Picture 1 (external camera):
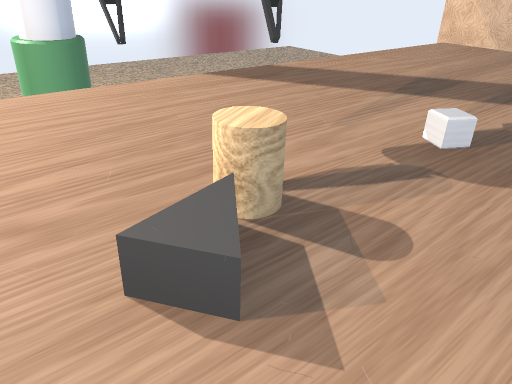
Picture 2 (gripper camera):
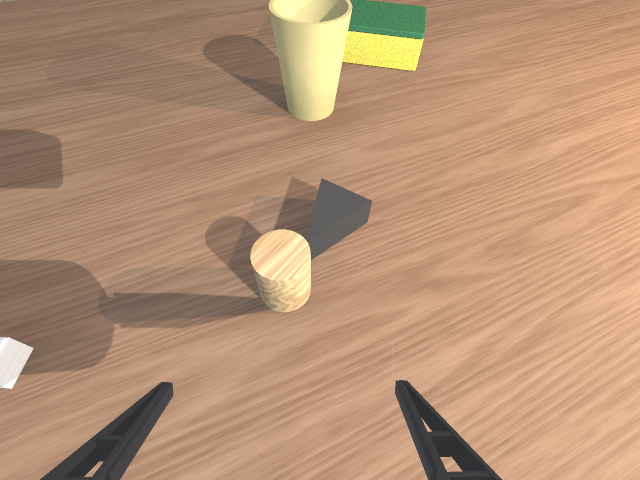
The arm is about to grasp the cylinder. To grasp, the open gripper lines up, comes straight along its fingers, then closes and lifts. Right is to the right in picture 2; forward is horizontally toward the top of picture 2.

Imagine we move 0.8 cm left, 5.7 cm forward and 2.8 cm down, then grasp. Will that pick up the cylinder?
No

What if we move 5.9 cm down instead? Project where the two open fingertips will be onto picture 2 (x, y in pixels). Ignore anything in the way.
[211, 410] and [371, 409]

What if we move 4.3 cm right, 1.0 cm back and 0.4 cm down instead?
[285, 418] and [507, 416]
